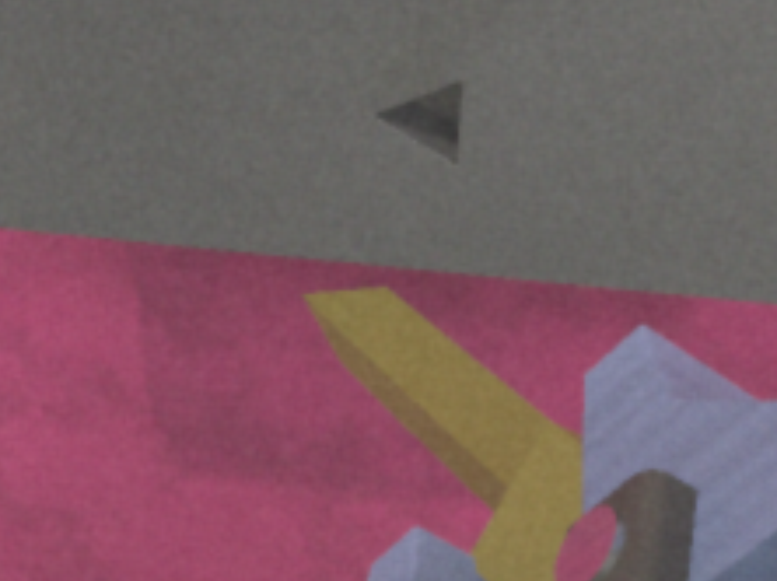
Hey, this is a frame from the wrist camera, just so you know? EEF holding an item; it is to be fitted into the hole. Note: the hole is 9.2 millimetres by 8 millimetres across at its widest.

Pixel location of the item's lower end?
(343, 315)

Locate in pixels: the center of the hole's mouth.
(430, 121)

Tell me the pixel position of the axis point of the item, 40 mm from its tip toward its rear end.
(556, 507)

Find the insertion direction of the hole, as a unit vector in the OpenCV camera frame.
[0.00, -0.61, 0.79]

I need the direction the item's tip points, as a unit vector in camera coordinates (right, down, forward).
[-0.50, -0.30, 0.81]

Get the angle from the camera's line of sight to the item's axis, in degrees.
28 deg

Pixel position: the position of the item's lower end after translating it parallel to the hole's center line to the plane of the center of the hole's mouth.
(368, 205)

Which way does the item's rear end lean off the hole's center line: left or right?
right

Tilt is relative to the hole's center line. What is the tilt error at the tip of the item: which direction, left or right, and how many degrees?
Left, 25°

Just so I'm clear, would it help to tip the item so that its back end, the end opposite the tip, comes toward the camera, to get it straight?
No

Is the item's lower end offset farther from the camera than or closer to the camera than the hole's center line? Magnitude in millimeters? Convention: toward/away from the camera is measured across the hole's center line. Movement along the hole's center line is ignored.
farther, 10.8 mm

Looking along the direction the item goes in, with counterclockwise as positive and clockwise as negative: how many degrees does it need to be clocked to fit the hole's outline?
34°

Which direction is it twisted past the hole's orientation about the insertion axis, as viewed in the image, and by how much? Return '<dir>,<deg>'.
clockwise,34

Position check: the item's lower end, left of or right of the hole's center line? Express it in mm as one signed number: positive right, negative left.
-4.0

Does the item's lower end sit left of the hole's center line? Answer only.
yes
